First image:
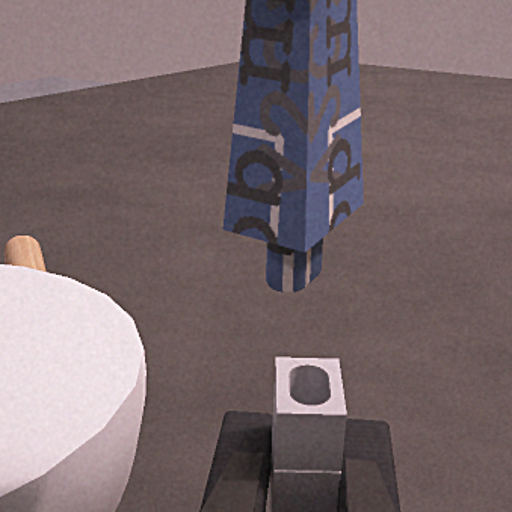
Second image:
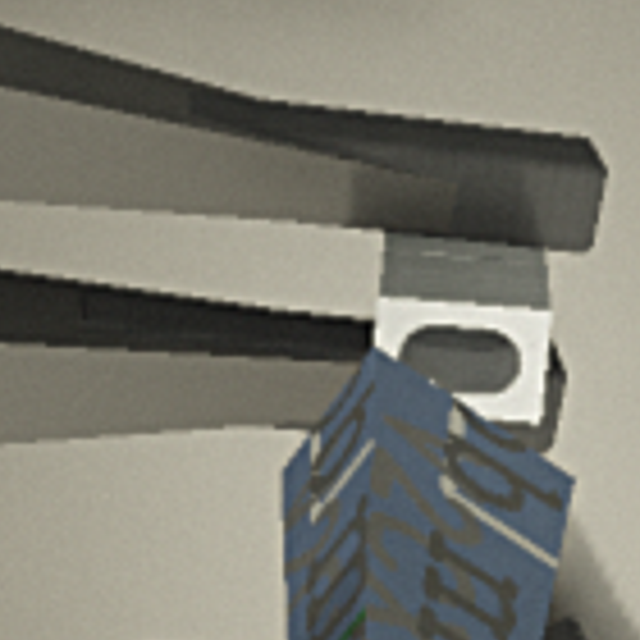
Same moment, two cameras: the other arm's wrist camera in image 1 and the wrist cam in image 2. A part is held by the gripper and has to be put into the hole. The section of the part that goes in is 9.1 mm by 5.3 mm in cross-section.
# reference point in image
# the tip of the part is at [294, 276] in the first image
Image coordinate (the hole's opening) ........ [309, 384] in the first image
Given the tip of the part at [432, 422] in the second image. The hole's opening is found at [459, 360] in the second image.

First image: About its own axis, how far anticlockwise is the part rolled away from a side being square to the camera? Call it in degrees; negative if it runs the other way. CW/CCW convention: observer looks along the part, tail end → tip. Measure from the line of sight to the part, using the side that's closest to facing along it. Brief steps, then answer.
Across its tip, its midline runs from [277, 271] to [311, 281]
Square to the camera, that would run from [274, 275] to [313, 277]
So it's rolled about 28° clockwise
So: -28
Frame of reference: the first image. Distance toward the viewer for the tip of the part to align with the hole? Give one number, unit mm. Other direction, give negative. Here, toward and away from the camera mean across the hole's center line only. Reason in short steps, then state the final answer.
The first image: tip at [294, 276], hole at [309, 384]
The second image: tip at [432, 422], hole at [459, 360]
Let g be the gap along the axis, d the offset away from the first image's camera, and s the offset to the right in the first image
s ≈ -3.0 mm
In the first image it looks 13.4 mm out along the axis: 0.82 g + 0.58 d + 0.01 s = 13.4
In the second image it looks -1.8 mm across the axis (right is positive): 0.99 d - 0.15 s = -1.8
Solving: g = 18.0 mm, d = -2.3 mm
So: -2.3
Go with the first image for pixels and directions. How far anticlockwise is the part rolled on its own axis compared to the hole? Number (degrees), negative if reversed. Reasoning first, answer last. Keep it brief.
Across its tip, its midline runs from [277, 271] to [311, 281]
Matched to the hole, that would run from [274, 276] to [313, 276]
So it's rolled about 30° clockwise
So: -30
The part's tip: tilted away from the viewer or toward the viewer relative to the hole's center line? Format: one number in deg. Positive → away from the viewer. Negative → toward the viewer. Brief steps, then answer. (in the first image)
Tip at [294, 276]
30 mm back along its center line: [301, 41]
If it were straight, that would be at [308, 40]
The difference has a component of 1.3 px toward the viewer
At about 1.8 px/mm, that's 1.3 / 1.8 = 0.7 mm
Its tail end leans asin(0.7 / 30) = 1° that way, so its tip points away from the viewer
So: 1
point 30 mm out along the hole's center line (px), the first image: [324, 184]
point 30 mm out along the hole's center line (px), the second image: [457, 548]
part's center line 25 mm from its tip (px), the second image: [417, 593]
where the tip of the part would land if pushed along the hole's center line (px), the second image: [435, 319]
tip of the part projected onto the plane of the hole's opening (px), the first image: [287, 392]
